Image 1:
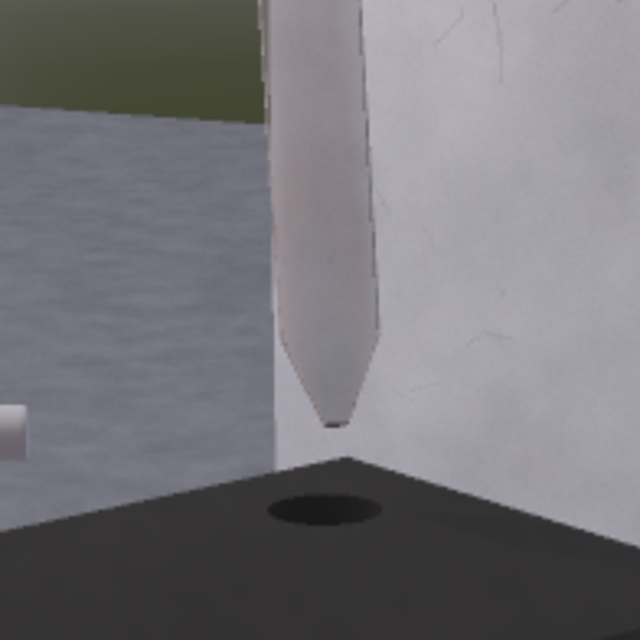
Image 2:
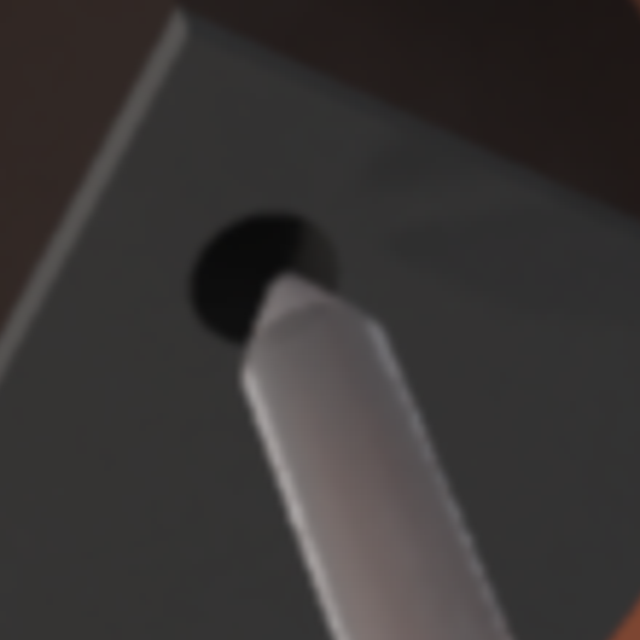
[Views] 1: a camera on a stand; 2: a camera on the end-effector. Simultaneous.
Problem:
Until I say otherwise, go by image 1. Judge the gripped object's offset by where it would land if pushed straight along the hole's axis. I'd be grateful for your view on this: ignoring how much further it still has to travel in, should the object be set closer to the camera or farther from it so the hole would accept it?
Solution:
closer
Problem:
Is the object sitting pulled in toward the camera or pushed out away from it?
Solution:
Pushed out away from the camera, 4.2 mm.
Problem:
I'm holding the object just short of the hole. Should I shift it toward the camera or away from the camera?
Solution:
I should shift it toward the camera.
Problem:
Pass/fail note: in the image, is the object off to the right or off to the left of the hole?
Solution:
Off to the right
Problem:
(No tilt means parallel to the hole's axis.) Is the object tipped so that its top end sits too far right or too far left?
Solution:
left
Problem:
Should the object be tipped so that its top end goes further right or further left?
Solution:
right
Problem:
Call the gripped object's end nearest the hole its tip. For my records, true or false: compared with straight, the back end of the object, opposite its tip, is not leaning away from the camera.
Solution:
False
